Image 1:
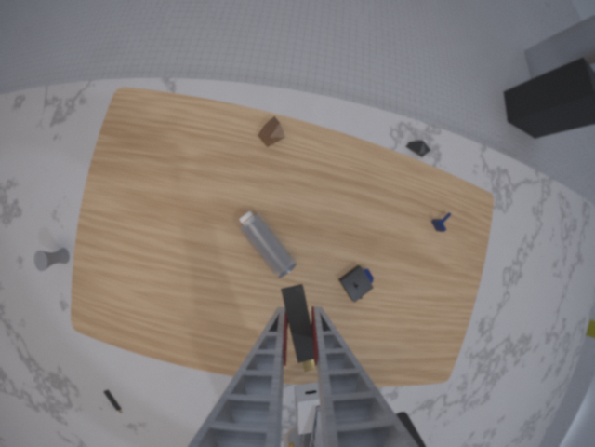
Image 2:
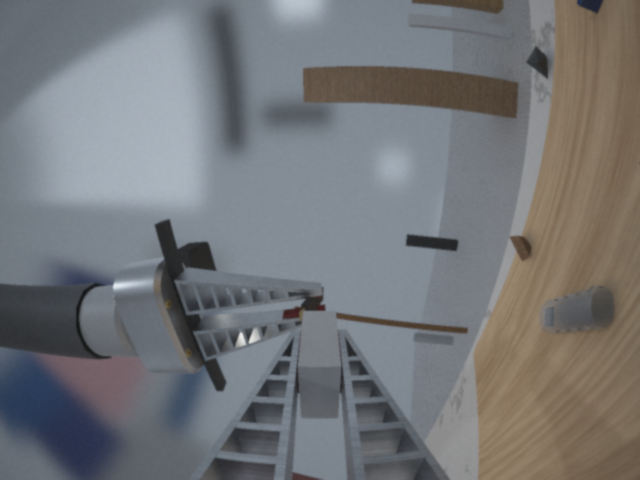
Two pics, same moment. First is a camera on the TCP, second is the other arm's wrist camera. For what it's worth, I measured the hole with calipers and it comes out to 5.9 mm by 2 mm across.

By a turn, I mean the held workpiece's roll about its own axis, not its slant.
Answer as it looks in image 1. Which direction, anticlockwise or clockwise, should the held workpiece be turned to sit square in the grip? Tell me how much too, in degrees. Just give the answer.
9 degrees clockwise
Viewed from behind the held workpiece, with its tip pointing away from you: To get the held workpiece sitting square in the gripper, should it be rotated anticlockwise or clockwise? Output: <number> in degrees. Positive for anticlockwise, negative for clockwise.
-9
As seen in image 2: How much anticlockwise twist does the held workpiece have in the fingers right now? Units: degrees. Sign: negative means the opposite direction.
-9
